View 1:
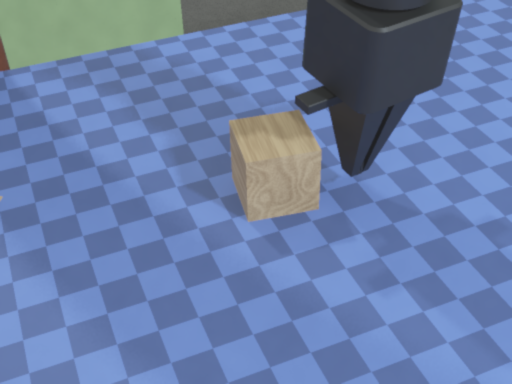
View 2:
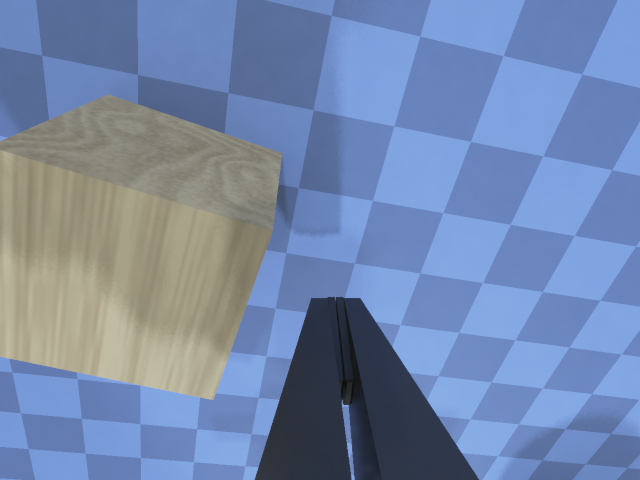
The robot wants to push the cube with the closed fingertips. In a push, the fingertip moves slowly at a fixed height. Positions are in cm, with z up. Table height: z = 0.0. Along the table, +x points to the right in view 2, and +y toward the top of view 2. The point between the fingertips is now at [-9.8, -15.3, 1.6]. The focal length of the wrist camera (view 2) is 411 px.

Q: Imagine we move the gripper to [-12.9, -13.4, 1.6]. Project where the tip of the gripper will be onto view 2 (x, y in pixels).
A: [215, 251]

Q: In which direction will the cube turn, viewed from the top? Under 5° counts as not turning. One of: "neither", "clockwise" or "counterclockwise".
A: neither
